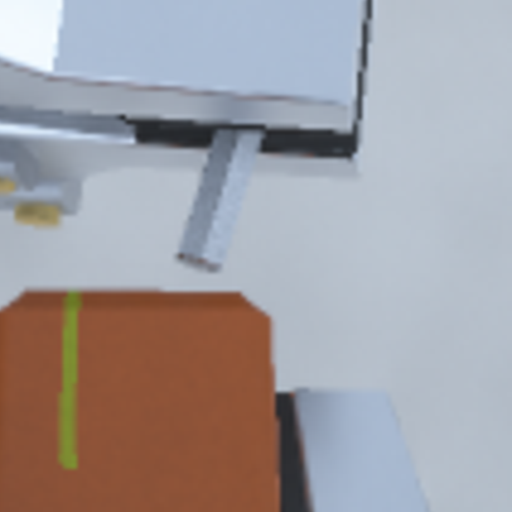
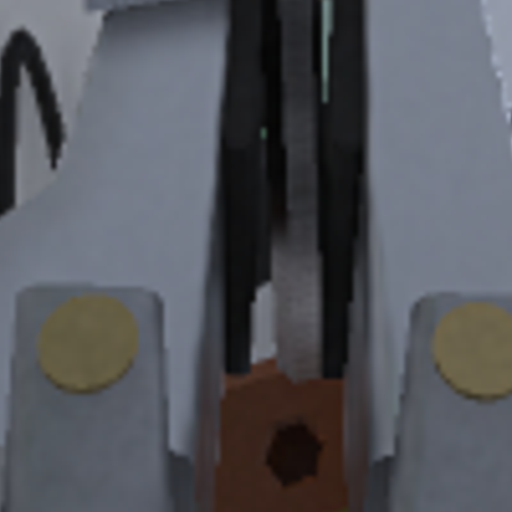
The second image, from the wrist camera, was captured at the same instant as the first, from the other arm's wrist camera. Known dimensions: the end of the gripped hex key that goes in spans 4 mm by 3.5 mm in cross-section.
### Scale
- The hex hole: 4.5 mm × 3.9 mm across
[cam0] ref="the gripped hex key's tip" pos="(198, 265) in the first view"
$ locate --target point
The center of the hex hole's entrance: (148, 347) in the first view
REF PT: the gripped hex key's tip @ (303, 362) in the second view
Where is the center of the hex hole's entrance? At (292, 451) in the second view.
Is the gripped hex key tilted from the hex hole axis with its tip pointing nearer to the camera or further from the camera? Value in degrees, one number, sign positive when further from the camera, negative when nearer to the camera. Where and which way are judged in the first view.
14

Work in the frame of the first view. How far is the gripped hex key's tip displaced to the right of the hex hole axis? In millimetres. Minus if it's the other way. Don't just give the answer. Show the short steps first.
Tip at (198, 265), hex hole at (148, 347)
Gap along the axis ≈ 5.5 mm
Pushed straight in, it lands at (199, 333)
Its miss has a component of 50.3 px to the right
Scale that way ≈ 13.53 px/mm
Offset = 50.3 / 13.53 = 3.7 mm
Answer: 3.7

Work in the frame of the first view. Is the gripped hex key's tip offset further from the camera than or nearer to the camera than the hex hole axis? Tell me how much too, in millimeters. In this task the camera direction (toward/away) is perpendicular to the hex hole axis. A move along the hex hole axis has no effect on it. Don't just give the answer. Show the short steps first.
The first view: tip at (198, 265), hex hole at (148, 347)
The second view: tip at (303, 362), hex hole at (292, 451)
Let g be the gap along the axis, d the offset away from the first view's camera, and s the offset to the right in the first view
s ≈ 3.7 mm
In the first view it looks 6.1 mm out along the axis: 0.93 g - 0.37 d + 0.01 s = 6.1
In the second view it looks 4.1 mm across the axis (right is positive): -0.88 d + 0.47 s = 4.1
Solving: g = 5.5 mm, d = -2.7 mm
Answer: Nearer, 2.7 mm

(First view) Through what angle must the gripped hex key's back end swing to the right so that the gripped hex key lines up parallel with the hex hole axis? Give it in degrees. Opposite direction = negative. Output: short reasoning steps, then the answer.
Tip at (198, 265)
10 mm back along its center line: (235, 143)
If it were straight, that would be at (196, 151)
The difference has a component of 38.0 px to the right
At about 12.91 px/mm, that's 38.0 / 12.91 = 2.9 mm
Its back end leans asin(2.9 / 10) = 17° that way, so its tip points to the left
Answer: -17
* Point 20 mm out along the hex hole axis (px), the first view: (150, 120)
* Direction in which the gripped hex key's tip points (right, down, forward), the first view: [-0.30, 0.93, -0.22]
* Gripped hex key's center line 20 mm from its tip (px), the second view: (295, 150)
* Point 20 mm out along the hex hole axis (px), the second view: (218, 346)
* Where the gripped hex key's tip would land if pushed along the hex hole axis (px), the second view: (320, 389)
